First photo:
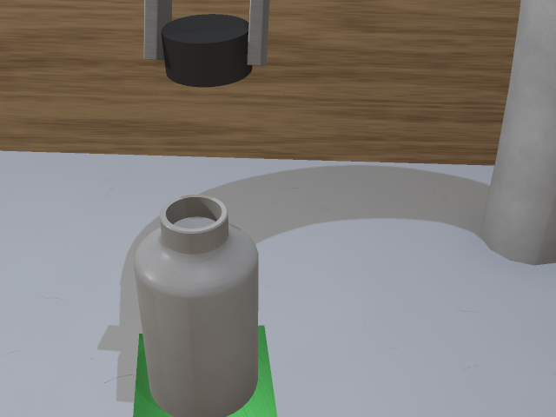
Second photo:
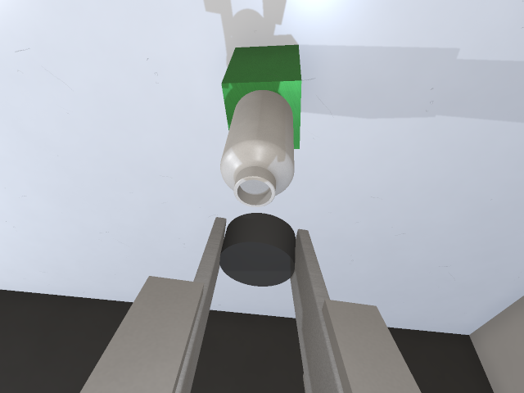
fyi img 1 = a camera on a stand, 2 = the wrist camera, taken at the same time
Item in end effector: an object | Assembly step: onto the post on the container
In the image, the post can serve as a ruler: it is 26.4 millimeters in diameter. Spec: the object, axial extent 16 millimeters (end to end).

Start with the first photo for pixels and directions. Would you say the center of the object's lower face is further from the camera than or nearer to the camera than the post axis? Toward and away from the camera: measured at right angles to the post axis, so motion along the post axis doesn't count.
Further
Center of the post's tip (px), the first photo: (193, 212)
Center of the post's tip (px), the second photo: (254, 193)
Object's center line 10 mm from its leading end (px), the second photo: (258, 254)
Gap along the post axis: 50 mm
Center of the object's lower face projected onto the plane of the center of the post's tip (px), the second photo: (266, 168)
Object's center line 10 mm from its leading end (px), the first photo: (207, 44)
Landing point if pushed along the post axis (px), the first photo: (213, 185)
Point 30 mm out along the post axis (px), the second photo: (250, 229)

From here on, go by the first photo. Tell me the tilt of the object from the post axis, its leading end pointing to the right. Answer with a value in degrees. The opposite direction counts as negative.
+2.2

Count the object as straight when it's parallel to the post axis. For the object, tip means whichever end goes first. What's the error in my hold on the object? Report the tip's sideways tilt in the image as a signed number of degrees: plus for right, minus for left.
2.2°
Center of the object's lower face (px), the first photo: (209, 70)
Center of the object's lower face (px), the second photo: (260, 236)
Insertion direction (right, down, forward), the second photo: [0.06, -0.69, 0.73]
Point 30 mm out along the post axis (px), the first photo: (189, 144)

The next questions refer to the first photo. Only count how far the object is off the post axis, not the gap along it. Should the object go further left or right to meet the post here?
left

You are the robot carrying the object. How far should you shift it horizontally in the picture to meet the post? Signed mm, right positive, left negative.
-8 mm
